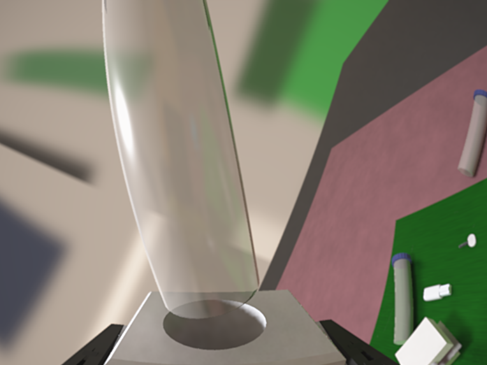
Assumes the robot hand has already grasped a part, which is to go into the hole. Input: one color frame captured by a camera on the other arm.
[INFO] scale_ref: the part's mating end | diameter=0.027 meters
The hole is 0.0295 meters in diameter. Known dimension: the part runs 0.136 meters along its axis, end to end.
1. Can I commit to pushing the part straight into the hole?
No. Swing the part's rear end 12 degrees right and 10 degrees to the far side, pivoting on its tip. Then push it straight in.
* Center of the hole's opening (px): [214, 320]
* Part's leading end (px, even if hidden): [211, 289]
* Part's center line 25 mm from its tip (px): [189, 202]
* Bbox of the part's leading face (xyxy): [169, 268, 255, 318]
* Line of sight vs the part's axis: 59 degrees
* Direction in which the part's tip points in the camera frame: [0.18, 0.93, 0.31]
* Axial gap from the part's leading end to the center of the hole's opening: 9 mm
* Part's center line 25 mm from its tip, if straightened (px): [210, 198]
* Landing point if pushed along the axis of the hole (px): [212, 318]
